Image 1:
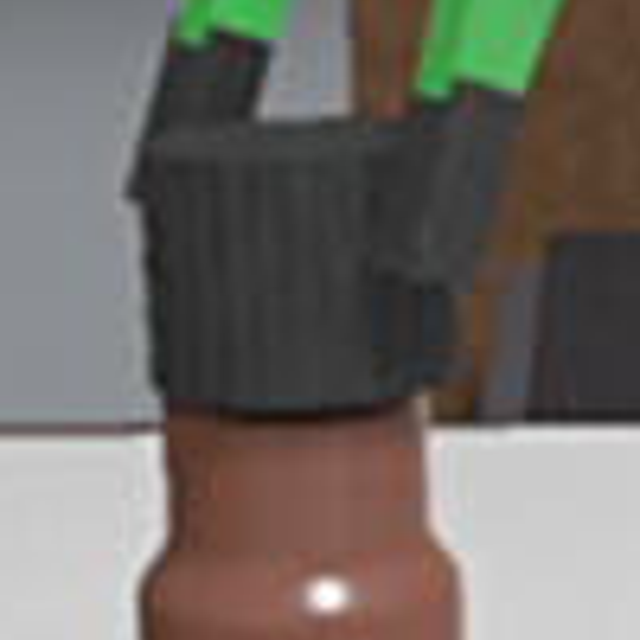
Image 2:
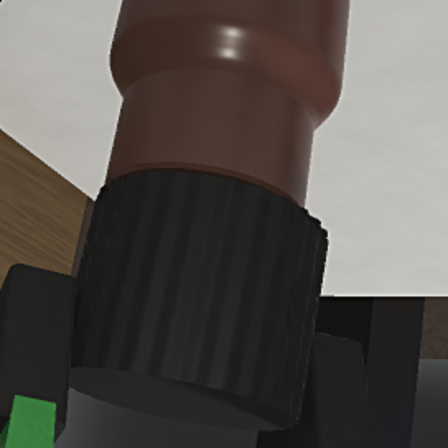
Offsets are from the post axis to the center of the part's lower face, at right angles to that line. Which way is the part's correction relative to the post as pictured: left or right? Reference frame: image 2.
Left
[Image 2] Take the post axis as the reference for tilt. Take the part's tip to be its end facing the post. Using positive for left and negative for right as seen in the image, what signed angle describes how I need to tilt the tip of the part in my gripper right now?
2°
